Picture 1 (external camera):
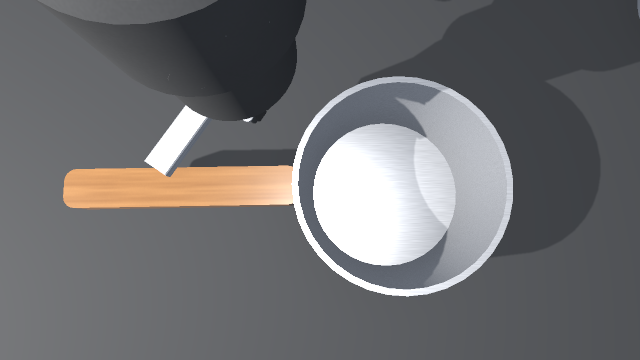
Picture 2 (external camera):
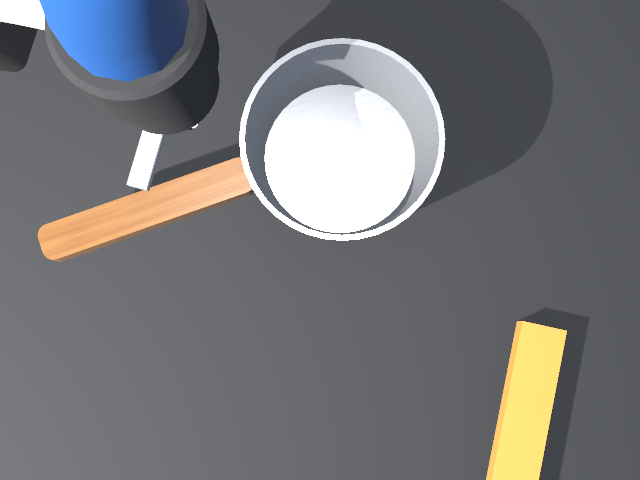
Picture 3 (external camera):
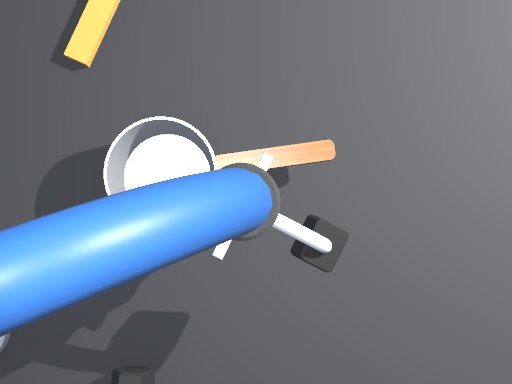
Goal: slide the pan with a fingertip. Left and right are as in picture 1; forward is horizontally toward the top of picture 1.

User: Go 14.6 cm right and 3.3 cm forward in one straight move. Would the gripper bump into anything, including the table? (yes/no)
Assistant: yes
